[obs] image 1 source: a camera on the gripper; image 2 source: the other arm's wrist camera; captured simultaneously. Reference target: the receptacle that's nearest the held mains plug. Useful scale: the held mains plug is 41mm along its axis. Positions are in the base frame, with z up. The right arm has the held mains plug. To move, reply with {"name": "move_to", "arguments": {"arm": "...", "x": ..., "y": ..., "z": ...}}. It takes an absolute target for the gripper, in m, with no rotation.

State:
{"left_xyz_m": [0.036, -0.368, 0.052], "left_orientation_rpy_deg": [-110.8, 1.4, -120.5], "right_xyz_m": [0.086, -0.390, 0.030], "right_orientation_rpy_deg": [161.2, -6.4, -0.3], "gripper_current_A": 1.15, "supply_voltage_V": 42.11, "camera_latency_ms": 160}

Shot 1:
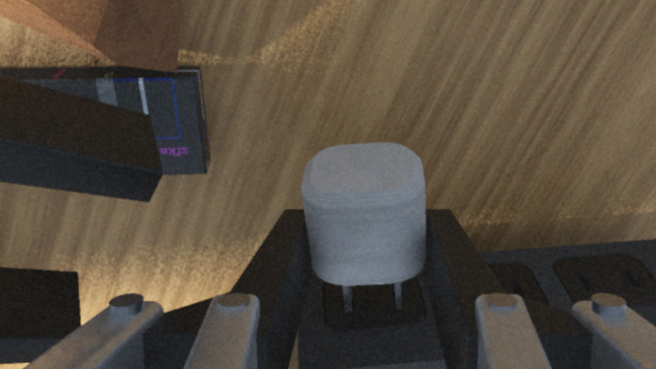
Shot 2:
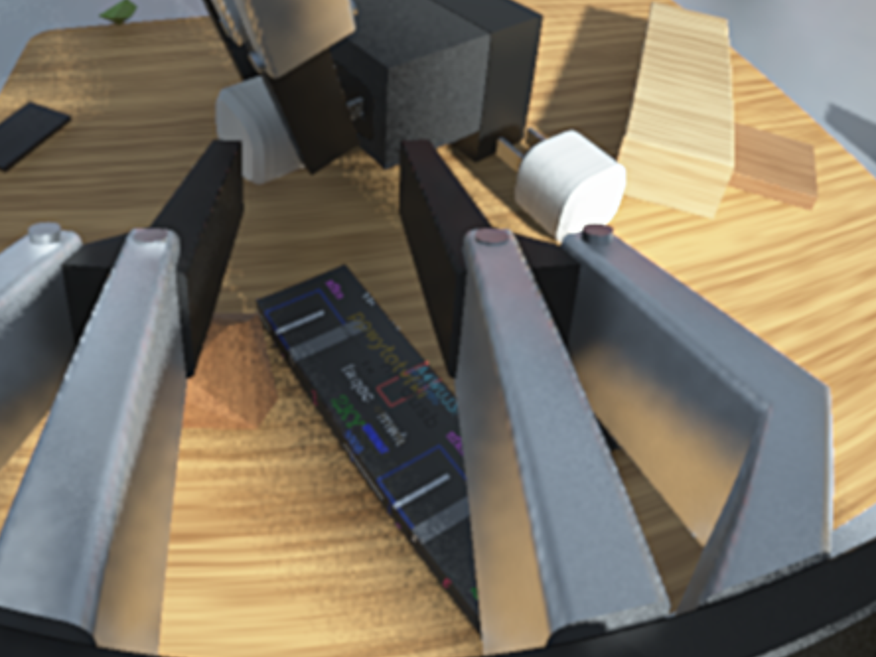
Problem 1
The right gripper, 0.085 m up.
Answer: {"name": "move_to", "arguments": {"arm": "right", "x": 0.086, "y": -0.390, "z": 0.115}}
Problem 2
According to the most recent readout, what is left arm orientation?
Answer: [-110.8, 1.4, -120.5]
